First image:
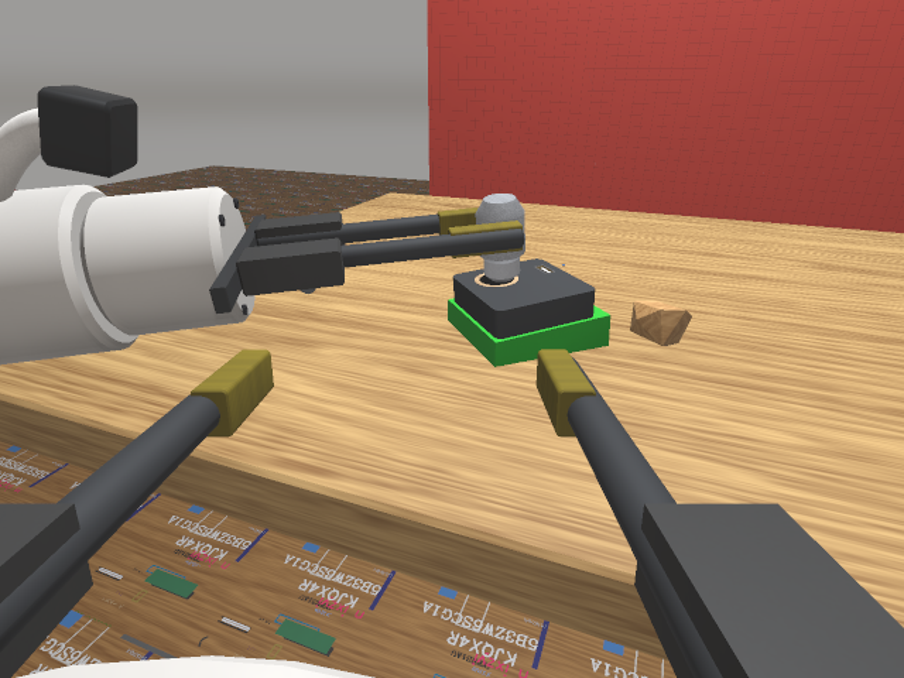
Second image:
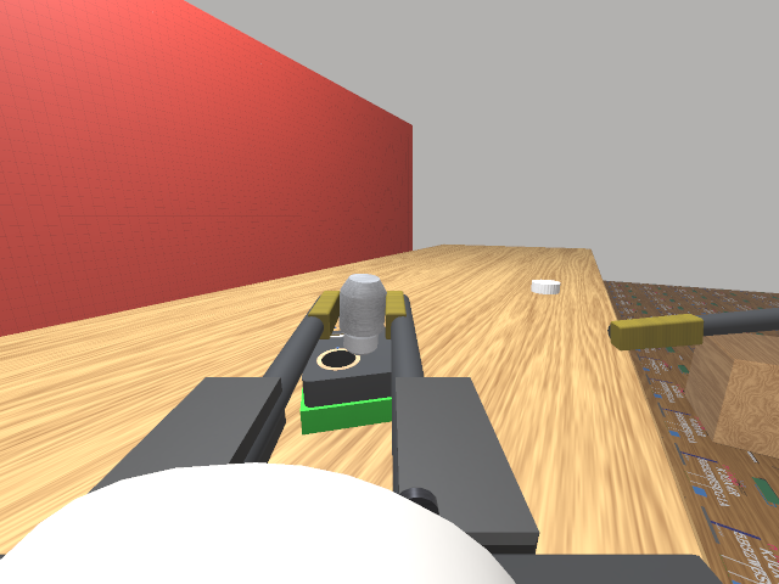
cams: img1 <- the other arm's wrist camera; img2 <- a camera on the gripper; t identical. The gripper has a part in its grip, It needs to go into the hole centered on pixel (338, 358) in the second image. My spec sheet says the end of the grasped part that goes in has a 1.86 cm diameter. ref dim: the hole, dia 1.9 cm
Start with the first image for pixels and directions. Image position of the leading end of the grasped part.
(502,276)

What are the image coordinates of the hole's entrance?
(496,279)

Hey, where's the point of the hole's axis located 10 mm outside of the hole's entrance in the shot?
(496,261)

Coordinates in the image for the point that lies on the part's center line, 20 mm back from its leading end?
(500,240)

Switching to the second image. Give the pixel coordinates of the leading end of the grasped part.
(360,349)

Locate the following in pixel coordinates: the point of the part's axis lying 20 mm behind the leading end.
(362,316)

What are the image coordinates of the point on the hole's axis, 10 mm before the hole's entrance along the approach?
(337,342)

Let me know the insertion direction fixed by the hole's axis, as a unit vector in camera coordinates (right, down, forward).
[0.00, 0.95, 0.30]

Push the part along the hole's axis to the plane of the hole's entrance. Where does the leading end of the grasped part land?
(360,358)

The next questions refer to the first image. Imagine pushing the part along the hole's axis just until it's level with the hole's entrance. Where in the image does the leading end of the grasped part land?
(502,286)

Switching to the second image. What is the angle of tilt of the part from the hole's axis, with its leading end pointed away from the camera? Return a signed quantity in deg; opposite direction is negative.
3
